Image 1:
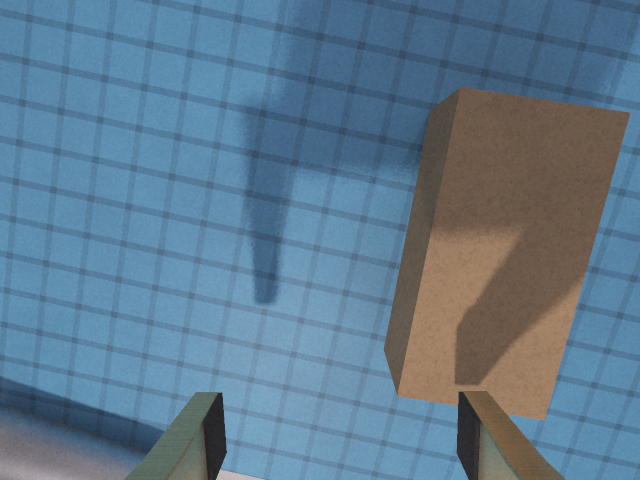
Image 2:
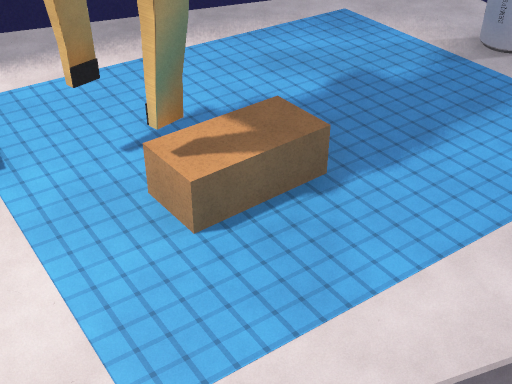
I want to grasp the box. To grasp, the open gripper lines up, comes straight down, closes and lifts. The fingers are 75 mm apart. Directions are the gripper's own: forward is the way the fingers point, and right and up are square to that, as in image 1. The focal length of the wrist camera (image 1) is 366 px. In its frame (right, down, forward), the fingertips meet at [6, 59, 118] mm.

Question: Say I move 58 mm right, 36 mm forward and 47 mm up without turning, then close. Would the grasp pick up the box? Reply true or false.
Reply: true

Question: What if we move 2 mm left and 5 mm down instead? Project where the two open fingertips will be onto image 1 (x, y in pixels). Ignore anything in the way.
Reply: [220, 436] and [450, 436]

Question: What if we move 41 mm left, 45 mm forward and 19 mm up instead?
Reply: [160, 317] and [329, 315]

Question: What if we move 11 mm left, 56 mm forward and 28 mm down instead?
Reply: [239, 399] and [393, 399]
